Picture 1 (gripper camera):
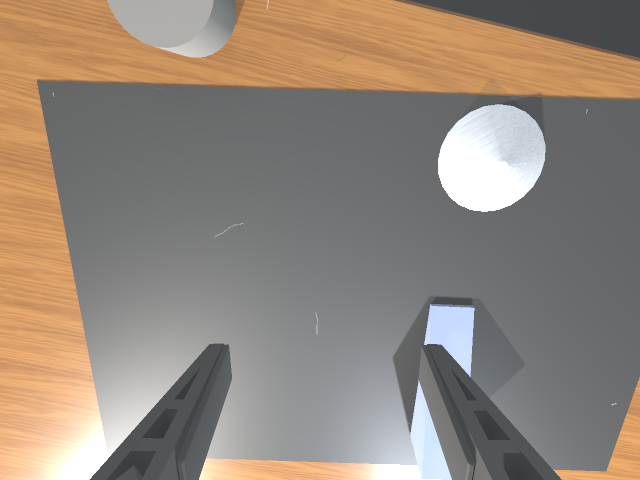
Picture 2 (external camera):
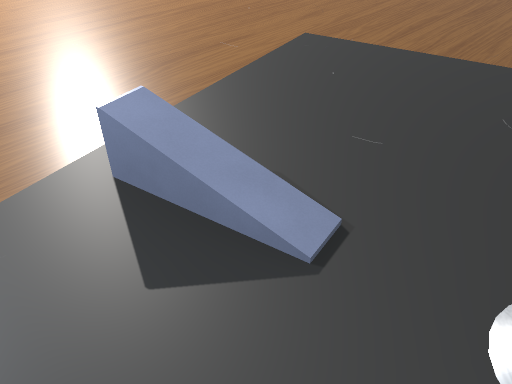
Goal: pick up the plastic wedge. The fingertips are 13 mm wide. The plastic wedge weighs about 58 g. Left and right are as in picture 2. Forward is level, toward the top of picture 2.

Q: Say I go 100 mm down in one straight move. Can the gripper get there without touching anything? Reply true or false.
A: true
